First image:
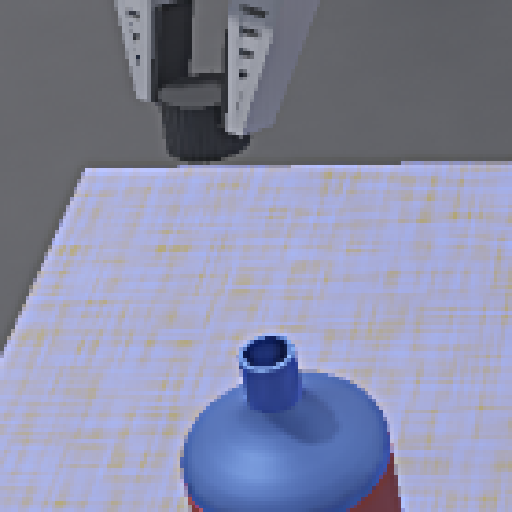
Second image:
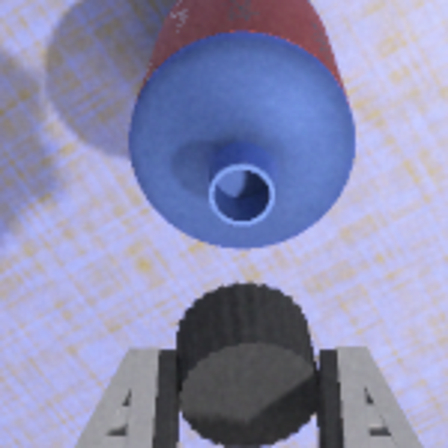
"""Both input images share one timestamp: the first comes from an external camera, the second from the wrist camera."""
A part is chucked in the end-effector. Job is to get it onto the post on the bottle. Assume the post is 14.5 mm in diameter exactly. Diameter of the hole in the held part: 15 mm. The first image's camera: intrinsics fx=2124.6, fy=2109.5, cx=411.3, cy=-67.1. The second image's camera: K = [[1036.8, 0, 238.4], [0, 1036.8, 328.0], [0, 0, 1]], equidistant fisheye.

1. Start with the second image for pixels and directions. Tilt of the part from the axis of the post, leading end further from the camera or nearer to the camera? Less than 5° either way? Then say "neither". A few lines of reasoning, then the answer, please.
Leading end at (242, 336)
10 mm back along its center line: (247, 379)
If it were straight, that would be at (242, 371)
The difference has a component of 8.6 px further from the camera
At about 5.93 px/mm, that's 8.6 / 5.93 = 1.5 mm
Its rear end leans asin(1.5 / 10) = 9° that way, so its leading end points nearer to the camera
Answer: nearer
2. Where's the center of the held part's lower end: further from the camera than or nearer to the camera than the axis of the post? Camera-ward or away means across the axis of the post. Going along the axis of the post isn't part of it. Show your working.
The second image: leading end at (242, 336), post at (241, 195)
The first image: leading end at (209, 143), post at (266, 352)
Let g be the gap along the axis, d the offset away from the second image's camera, and s the offset to the right in the second image
s ≈ 0.3 mm
In the second image it looks 21.2 mm out along the axis: 0.38 g + 0.93 d = 21.2
In the first image it looks 50.3 mm out along the axis: 0.77 g + 0.41 d + 0.48 s = 50.3
Solving: g = 67.7 mm, d = -4.9 mm
Answer: nearer
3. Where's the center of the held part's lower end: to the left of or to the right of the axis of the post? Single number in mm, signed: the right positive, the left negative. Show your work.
Leading end at (242, 336), post at (241, 195)
Gap along the axis ≈ 67.7 mm
Pushed straight on, it lands at (243, 174)
Its miss has a component of 1.4 px to the right
Scale that way ≈ 4.77 px/mm
Offset = 1.4 / 4.77 = 0.3 mm
Answer: 0.3
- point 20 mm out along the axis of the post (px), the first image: (254, 290)
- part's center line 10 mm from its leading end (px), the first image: (203, 105)
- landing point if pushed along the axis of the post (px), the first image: (253, 362)
